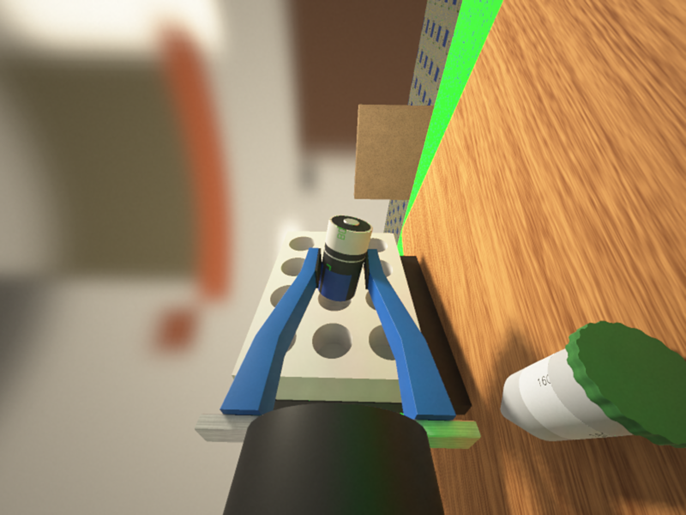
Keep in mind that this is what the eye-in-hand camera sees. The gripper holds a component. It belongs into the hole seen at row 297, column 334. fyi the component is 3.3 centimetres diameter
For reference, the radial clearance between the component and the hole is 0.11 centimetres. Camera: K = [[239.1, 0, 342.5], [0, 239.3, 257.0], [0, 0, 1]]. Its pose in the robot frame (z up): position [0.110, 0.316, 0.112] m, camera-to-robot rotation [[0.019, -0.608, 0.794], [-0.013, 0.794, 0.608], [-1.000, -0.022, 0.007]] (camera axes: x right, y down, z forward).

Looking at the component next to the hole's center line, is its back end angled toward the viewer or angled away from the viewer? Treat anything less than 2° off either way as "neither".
away
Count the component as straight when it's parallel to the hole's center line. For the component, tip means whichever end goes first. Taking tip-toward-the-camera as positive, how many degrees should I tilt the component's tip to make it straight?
-9 degrees
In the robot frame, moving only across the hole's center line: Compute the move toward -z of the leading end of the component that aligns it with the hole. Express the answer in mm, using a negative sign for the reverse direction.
-2.7
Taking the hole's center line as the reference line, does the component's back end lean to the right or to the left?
right
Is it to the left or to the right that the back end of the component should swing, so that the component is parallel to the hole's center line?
left
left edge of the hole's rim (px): (317, 298)
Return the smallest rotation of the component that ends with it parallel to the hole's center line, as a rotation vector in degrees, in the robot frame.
[-10, 0, -9]
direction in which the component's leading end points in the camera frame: [-0.19, 0.86, 0.47]
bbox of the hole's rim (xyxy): [317, 285, 351, 311]
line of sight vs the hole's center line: 43°
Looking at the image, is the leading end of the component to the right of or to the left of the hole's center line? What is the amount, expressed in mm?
1.5 mm right
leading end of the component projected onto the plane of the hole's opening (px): (336, 316)
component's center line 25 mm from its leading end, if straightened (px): (336, 266)
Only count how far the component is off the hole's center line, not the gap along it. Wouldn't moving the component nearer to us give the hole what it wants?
No
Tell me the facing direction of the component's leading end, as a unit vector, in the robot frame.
[-0.16, 0.97, 0.18]
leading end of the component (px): (336, 289)
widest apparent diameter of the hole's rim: 34 px
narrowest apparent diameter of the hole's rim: 25 px
